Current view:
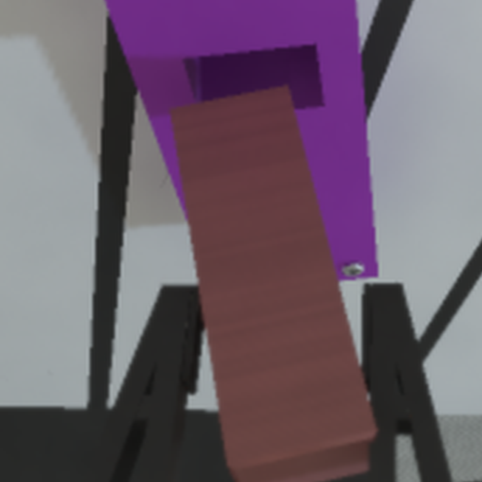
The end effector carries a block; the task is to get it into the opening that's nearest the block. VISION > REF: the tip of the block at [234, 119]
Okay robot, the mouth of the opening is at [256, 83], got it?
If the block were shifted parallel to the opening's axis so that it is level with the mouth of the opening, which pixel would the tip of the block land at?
[233, 86]
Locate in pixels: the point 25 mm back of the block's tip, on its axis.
[260, 245]
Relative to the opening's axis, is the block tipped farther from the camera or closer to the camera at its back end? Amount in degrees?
1.2° closer
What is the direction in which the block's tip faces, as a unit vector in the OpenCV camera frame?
[-0.23, -0.82, 0.52]
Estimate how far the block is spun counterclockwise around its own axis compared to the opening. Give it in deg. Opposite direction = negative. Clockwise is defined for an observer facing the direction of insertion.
-0.9
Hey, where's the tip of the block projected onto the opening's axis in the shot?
[257, 116]
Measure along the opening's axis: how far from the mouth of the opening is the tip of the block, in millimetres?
7 mm
